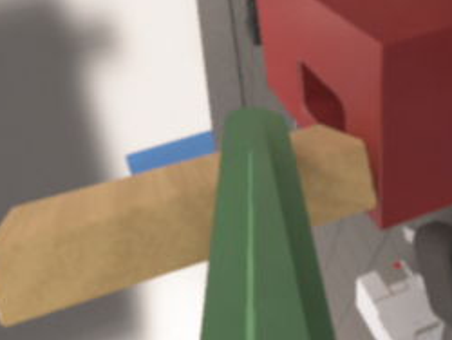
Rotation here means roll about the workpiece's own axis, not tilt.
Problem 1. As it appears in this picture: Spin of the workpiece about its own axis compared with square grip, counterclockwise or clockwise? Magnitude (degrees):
23° counterclockwise
